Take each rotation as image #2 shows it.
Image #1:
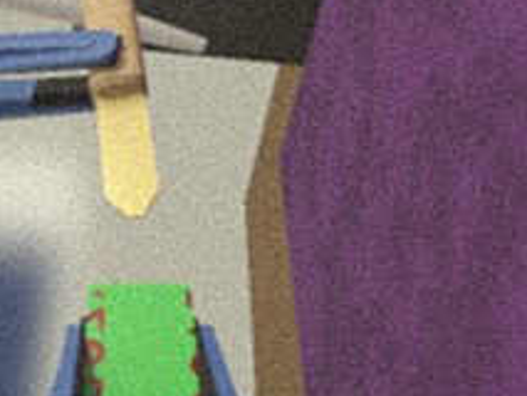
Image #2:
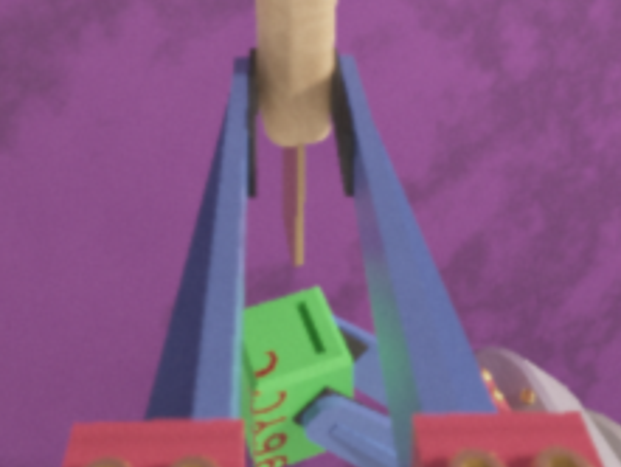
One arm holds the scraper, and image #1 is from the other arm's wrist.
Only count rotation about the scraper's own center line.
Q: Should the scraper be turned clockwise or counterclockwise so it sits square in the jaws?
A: clockwise
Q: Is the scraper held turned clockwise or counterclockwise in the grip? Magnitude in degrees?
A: 12 deg counterclockwise
